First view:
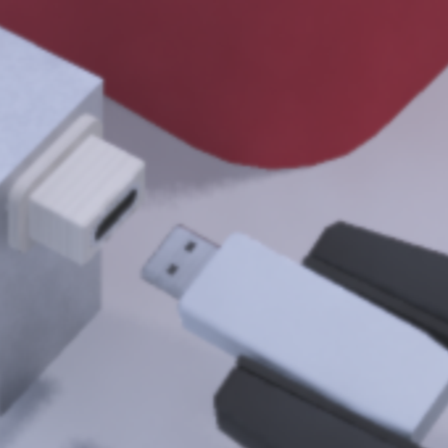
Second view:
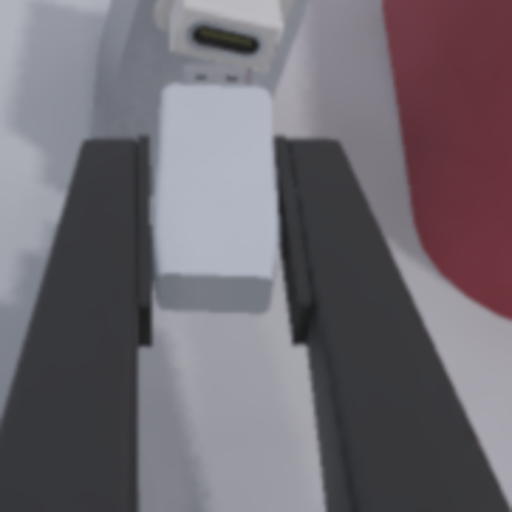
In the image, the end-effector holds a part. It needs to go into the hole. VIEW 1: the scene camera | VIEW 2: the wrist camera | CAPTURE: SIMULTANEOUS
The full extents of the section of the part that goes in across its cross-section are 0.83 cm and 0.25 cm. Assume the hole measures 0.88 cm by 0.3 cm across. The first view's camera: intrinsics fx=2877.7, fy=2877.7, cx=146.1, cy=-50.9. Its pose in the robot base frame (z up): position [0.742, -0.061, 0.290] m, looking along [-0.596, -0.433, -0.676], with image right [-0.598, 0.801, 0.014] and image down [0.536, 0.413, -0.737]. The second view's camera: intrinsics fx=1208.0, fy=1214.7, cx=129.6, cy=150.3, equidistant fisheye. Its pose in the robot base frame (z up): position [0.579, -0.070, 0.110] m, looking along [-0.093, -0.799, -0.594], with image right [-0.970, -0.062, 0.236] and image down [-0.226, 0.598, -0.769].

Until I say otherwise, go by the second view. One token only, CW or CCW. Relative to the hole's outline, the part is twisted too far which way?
CCW
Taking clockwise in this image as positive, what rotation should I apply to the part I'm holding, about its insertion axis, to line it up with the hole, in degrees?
+14°
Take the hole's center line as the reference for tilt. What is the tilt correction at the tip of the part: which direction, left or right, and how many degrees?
Left, 2°
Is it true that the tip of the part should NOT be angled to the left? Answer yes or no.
no
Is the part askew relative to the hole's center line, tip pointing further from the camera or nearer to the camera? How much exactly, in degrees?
Further, 1°
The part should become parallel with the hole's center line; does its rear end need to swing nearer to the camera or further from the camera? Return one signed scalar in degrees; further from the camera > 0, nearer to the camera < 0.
1
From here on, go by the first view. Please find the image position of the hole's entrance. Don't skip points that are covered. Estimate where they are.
(115, 214)
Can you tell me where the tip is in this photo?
(160, 250)
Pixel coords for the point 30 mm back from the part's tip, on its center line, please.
(372, 370)
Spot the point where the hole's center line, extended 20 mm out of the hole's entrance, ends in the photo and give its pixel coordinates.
(255, 288)
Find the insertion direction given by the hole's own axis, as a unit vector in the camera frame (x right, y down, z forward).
[-0.82, -0.39, 0.41]
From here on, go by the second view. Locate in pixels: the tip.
(215, 71)
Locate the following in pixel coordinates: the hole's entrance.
(226, 40)
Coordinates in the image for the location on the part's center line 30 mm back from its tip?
(214, 233)
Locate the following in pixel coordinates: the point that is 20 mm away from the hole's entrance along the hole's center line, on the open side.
(232, 136)
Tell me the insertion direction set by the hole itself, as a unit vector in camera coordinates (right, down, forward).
[0.03, -0.60, 0.80]
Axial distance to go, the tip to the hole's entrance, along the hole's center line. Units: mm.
7.5 mm
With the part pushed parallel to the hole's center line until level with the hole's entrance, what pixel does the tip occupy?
(213, 38)
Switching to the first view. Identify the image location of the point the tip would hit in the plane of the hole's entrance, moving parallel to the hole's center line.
(107, 223)
